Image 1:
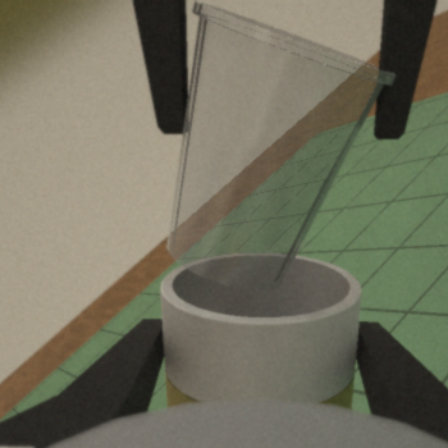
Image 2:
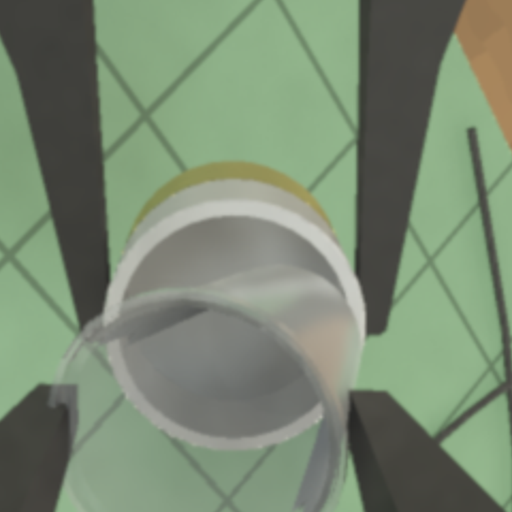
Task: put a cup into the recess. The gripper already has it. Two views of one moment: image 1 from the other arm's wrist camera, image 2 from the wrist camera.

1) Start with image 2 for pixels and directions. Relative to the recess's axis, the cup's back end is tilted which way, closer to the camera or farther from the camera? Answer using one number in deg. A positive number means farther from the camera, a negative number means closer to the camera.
-3
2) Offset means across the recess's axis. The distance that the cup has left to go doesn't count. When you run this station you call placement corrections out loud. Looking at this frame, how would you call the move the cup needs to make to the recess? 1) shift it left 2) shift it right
1
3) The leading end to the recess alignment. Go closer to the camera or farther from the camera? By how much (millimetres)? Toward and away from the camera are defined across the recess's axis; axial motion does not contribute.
closer, 2 mm
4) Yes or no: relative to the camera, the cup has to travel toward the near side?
Yes
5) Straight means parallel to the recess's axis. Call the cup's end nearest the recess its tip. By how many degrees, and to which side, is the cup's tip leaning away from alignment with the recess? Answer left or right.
17 degrees, right
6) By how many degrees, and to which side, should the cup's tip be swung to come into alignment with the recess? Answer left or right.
17 degrees, left
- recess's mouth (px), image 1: (261, 282)
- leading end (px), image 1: (226, 261)
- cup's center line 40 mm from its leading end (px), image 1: (282, 84)
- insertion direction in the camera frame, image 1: [-0.02, 0.90, 0.43]
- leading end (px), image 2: (282, 343)
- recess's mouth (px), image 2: (234, 331)
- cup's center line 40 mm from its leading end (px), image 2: (211, 421)
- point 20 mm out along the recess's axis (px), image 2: (236, 368)
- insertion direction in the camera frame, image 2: [-0.01, -0.38, 0.93]
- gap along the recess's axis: 5 mm
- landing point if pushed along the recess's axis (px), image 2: (280, 336)
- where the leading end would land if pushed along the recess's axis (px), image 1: (226, 280)
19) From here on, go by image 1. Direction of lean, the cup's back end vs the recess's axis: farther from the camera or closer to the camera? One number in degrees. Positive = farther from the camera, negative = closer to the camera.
-2
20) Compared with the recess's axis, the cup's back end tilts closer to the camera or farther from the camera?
closer
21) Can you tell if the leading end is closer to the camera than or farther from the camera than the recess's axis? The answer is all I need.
farther
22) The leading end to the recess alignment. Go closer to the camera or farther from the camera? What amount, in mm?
closer, 1 mm
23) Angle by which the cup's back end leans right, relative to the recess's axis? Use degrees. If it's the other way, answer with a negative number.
+17
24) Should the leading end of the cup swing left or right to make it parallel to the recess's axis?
right
